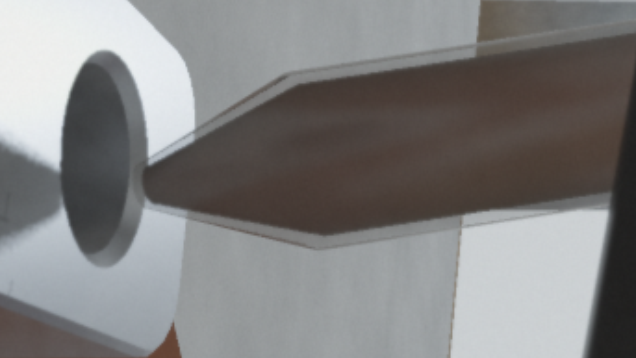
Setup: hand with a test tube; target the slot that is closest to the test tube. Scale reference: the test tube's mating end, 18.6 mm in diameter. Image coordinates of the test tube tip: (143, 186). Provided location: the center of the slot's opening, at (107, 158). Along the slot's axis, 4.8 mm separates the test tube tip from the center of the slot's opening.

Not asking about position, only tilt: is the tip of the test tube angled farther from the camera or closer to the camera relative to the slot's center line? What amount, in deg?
6° farther
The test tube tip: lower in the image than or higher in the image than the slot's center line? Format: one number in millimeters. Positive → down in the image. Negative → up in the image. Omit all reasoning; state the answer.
2.8
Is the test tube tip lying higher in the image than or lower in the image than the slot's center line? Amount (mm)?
2.8 mm lower
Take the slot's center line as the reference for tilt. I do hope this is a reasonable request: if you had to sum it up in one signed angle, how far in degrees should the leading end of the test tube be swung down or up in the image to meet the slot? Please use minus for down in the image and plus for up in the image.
+9°
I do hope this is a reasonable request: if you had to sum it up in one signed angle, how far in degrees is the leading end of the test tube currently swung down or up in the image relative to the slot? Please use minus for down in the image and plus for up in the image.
-9°
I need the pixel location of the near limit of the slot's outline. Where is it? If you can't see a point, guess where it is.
(66, 157)
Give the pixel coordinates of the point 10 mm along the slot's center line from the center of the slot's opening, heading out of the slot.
(208, 159)
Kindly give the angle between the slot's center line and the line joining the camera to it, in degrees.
69
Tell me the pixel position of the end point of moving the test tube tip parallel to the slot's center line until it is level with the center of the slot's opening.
(94, 186)
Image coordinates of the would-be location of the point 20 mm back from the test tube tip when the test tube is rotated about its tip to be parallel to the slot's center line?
(346, 187)
